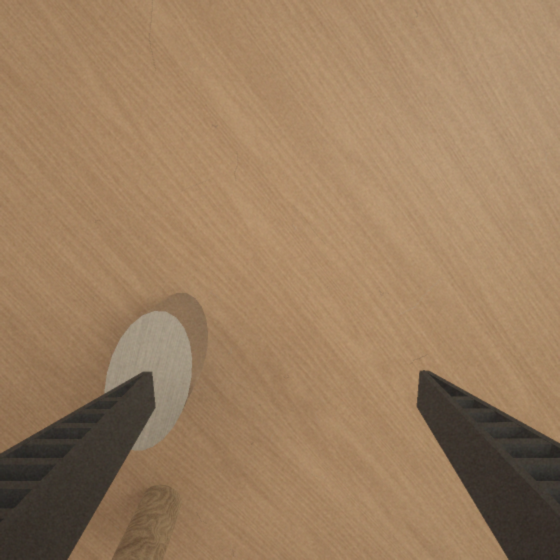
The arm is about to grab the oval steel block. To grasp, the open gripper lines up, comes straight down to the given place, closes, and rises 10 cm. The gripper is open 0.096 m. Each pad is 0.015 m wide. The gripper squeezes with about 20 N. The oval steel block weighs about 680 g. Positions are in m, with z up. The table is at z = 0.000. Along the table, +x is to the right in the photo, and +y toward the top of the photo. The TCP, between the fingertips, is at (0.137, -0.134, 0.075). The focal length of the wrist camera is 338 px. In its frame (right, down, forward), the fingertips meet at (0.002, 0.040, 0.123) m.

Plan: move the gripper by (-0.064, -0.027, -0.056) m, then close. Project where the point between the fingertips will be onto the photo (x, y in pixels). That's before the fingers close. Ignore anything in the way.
(166, 380)

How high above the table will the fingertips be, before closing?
0.019 m

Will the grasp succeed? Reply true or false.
true
